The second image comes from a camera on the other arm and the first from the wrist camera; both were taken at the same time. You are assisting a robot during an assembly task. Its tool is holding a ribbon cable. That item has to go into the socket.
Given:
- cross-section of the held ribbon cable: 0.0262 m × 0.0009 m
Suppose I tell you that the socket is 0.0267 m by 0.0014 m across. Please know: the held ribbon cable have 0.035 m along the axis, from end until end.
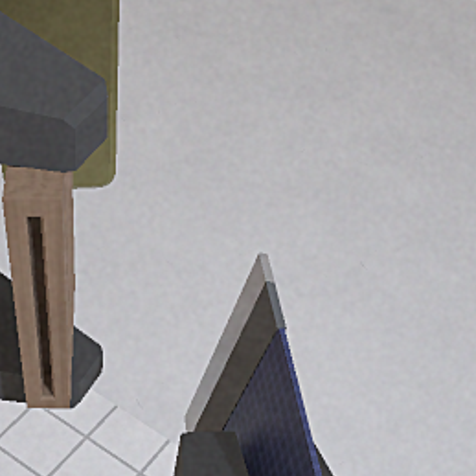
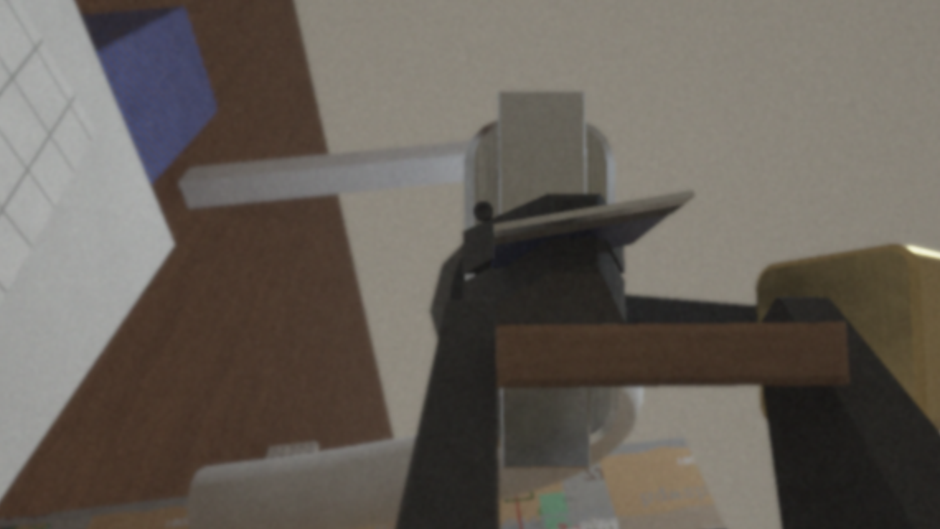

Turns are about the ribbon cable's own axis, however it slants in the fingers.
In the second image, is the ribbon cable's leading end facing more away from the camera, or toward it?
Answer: Toward
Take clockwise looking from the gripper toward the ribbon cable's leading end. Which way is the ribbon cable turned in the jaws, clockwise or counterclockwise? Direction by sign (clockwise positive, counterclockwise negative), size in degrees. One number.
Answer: 10
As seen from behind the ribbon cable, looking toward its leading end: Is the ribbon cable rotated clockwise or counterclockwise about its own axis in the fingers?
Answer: Clockwise
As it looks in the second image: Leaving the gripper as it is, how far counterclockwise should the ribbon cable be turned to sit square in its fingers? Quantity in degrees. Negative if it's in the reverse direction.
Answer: -10
